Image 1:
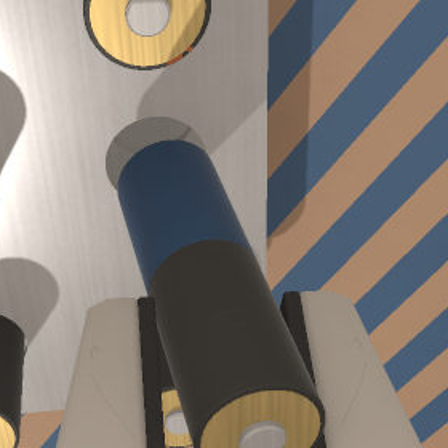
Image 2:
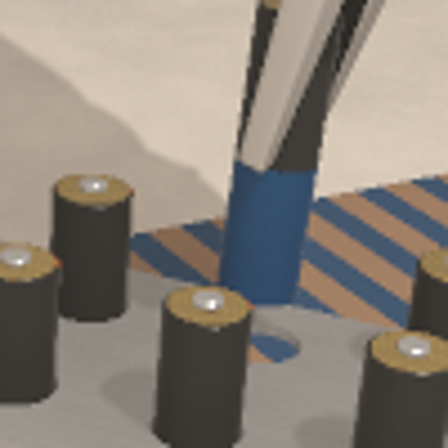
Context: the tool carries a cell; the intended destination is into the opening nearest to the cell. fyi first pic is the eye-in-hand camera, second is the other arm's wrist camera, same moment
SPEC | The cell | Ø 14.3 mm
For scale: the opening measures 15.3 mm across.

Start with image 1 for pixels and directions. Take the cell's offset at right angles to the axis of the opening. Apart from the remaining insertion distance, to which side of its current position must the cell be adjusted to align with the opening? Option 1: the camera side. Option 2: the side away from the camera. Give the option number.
2

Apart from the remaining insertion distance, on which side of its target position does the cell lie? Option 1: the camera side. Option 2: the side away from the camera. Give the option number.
1

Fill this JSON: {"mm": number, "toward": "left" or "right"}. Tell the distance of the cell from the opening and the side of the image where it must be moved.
{"mm": 1, "toward": "left"}

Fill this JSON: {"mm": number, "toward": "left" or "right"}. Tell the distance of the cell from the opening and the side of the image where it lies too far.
{"mm": 1, "toward": "right"}

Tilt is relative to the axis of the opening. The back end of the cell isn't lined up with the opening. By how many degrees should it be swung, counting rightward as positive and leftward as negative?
-7.3°

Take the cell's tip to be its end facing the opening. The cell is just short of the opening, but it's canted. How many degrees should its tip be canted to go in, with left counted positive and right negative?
-7.3°

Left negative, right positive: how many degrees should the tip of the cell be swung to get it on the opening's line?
7.3°
